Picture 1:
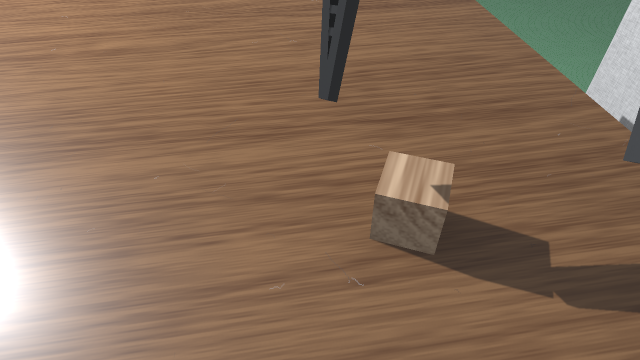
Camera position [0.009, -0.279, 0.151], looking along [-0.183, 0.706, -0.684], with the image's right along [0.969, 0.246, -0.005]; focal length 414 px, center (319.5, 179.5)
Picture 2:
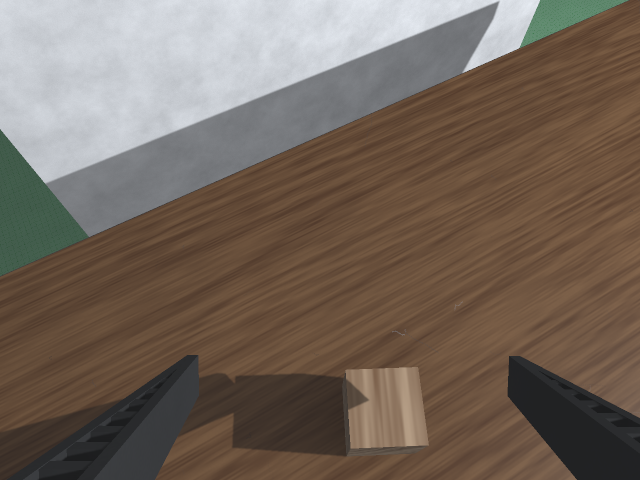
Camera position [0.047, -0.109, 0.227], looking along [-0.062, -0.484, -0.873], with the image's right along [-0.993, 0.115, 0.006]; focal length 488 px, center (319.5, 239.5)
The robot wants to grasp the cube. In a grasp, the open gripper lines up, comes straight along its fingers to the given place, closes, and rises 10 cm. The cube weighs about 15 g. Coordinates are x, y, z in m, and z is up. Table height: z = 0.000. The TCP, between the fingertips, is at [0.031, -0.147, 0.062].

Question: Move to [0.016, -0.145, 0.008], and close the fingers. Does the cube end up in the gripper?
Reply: Yes
